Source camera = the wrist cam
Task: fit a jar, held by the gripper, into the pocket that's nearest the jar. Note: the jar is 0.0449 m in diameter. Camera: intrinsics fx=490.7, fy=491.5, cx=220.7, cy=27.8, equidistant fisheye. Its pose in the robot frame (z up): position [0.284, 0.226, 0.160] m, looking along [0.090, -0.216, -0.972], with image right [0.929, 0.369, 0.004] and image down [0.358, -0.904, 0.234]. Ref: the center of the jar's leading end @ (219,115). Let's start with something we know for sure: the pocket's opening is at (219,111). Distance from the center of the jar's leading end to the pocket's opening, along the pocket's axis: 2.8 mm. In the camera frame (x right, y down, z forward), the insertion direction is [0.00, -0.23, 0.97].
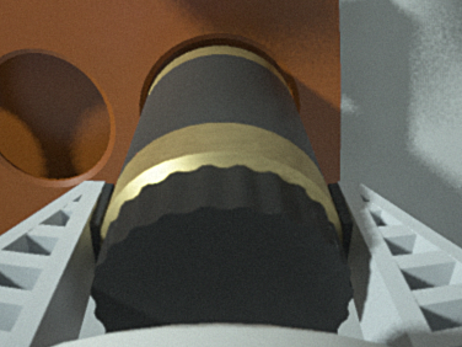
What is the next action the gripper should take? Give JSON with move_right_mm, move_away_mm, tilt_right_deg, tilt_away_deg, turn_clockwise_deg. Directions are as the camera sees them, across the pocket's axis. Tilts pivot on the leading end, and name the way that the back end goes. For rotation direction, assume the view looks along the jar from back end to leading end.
{"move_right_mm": 0.0, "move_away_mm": 0.0, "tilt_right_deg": 0, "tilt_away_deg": 0, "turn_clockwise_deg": 0}
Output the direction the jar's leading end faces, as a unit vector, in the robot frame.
[0.00, 0.00, -1.00]
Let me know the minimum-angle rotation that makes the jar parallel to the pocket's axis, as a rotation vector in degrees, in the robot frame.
[0, 0, 0]
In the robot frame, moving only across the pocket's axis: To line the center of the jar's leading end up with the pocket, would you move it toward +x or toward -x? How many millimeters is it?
0.0 mm
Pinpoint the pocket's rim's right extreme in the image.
(294,111)
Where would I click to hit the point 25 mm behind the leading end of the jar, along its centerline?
(220,154)
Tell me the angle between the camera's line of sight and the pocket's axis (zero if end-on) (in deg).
23
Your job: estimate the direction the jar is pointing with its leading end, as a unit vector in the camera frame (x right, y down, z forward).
[-0.01, -0.23, 0.97]
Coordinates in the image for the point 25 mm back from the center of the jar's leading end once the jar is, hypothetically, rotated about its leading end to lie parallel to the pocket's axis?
(219,154)
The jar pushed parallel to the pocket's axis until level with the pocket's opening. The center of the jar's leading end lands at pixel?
(219,111)
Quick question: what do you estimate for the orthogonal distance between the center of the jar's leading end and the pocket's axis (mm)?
0.0
